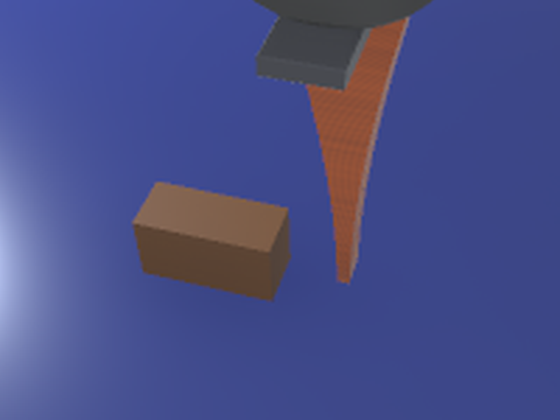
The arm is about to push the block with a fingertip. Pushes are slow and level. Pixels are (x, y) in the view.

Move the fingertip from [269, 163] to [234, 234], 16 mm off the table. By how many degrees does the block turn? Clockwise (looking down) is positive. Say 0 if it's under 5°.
23
